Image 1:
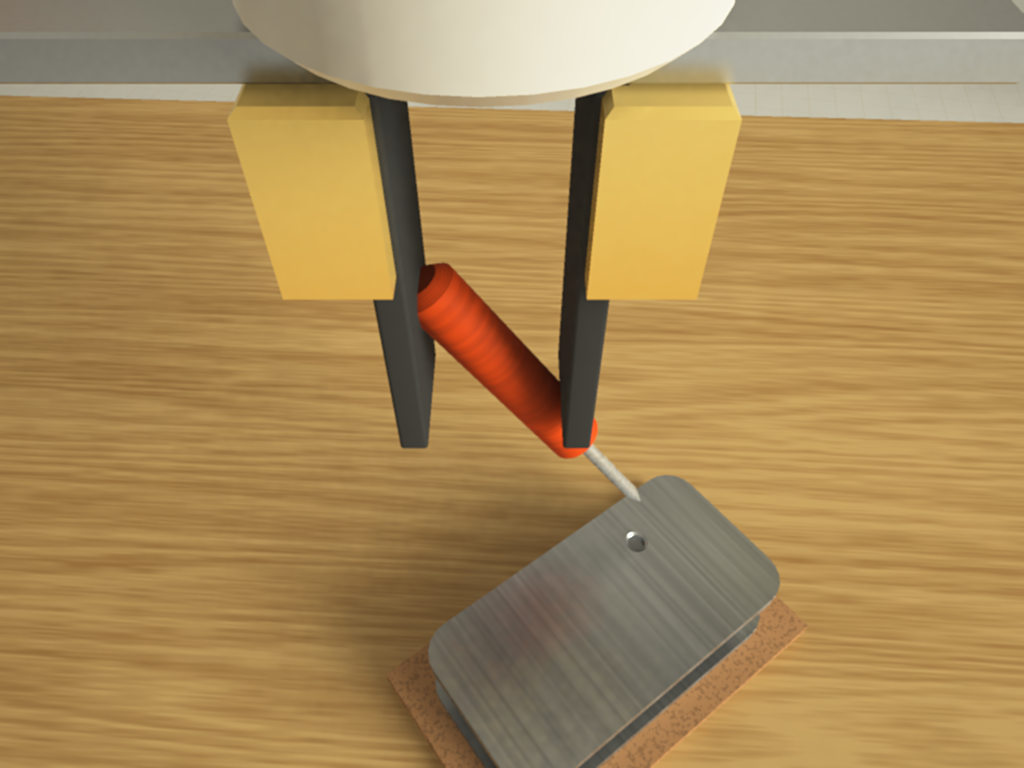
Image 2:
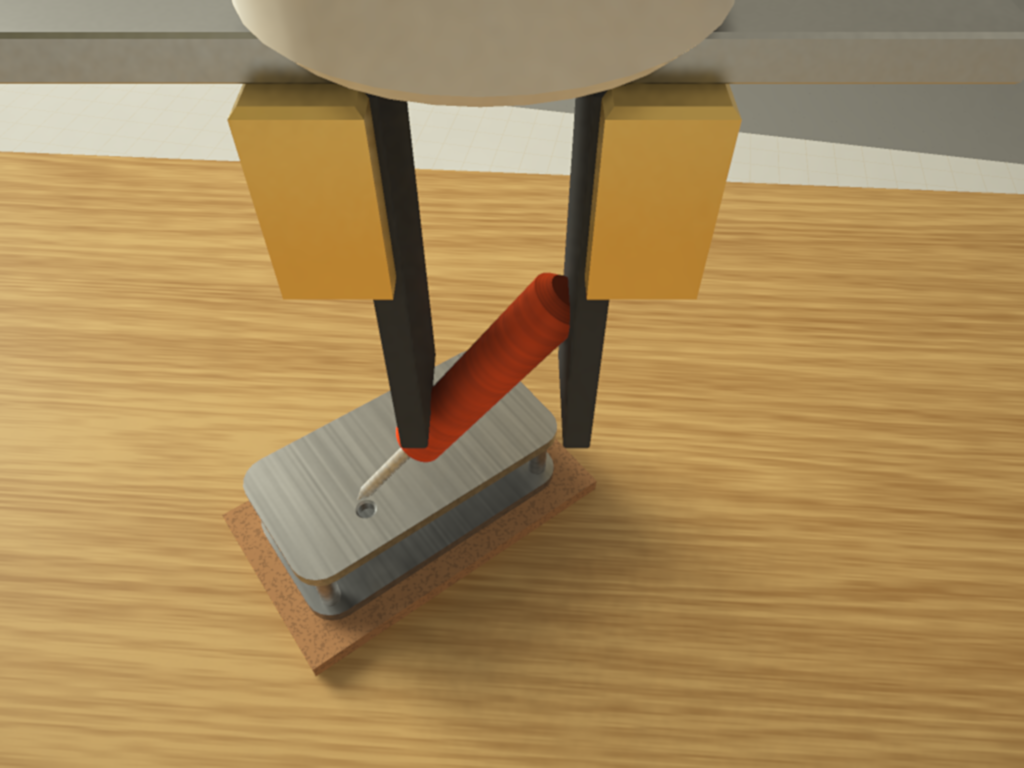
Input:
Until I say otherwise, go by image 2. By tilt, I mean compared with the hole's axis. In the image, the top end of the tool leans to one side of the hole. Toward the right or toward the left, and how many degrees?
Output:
Toward the right, 31°

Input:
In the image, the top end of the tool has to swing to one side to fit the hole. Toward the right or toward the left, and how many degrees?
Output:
Toward the left, 31°

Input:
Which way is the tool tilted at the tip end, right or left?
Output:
Left

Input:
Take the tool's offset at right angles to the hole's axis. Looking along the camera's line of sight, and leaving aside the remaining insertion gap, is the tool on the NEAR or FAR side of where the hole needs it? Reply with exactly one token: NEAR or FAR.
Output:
NEAR

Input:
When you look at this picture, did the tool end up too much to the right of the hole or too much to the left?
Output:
left

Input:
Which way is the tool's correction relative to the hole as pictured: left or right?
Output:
Right

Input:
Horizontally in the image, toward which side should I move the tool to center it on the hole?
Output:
The right.

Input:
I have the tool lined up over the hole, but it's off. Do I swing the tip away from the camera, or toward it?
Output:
Toward the camera.

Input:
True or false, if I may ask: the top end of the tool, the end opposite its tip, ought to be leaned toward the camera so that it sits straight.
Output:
False

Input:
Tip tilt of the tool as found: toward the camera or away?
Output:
As found, the tip is tilted 14° away from the camera.
